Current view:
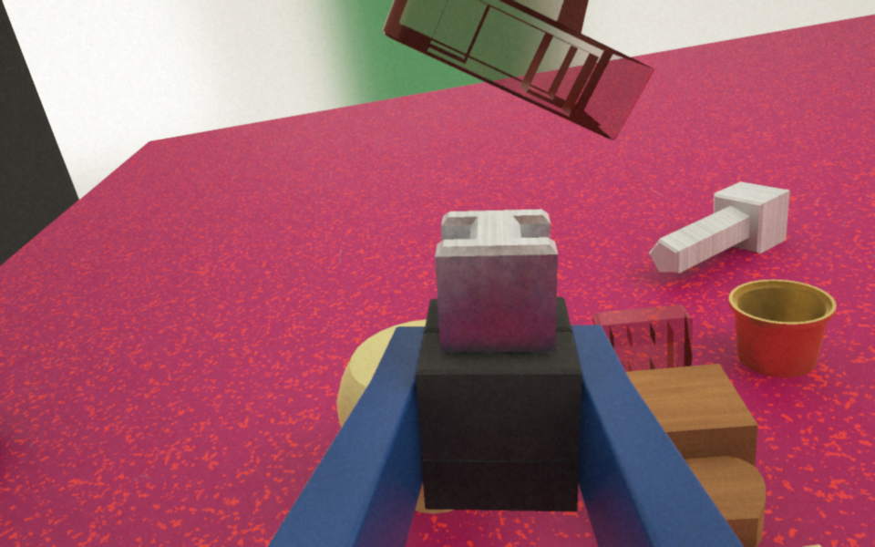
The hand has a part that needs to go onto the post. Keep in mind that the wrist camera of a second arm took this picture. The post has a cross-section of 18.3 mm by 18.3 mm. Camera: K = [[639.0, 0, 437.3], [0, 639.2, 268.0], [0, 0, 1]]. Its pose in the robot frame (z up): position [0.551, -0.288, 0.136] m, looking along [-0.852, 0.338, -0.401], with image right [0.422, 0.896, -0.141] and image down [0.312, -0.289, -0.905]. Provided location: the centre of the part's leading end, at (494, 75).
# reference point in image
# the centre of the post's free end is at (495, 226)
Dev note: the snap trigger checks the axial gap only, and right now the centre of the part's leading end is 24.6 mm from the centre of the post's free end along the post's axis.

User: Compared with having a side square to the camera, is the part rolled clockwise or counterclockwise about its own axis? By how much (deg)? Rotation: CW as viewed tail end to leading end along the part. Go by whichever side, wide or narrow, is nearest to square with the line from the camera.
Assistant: 6° counterclockwise
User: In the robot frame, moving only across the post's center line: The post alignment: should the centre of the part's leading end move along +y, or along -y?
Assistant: +y
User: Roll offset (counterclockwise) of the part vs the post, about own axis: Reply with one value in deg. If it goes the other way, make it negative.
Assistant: 3
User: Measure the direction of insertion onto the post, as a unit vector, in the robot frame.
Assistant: [-0.04, -0.08, -1.00]
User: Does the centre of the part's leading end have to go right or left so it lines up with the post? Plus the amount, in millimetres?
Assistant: 0 mm
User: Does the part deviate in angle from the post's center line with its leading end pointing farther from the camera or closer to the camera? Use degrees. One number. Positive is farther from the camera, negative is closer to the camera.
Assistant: -3
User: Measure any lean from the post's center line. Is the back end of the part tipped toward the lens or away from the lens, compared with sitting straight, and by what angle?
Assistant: Away from the lens, 3°
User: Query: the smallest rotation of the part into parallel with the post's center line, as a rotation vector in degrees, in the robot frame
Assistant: [24, -11, 0]
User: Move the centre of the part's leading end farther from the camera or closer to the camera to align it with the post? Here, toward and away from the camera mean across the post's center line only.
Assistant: farther
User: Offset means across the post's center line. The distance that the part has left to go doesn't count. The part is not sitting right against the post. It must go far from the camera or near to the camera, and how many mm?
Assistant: Far from the camera, by 8 mm.
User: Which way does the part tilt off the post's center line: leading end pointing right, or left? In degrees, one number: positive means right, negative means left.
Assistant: -27
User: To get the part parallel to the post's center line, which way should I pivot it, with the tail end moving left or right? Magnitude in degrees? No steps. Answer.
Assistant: 27° left
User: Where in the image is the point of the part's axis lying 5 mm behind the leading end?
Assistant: (510, 38)
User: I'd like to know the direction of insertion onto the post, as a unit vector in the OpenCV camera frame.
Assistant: [0.05, 0.91, 0.41]
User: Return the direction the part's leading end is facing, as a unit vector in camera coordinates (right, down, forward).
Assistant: [-0.40, 0.84, 0.37]
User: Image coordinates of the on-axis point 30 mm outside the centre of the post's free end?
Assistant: (491, 28)
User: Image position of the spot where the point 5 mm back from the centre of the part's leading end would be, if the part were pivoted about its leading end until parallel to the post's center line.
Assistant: (493, 35)
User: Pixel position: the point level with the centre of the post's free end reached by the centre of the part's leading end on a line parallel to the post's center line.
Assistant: (496, 245)
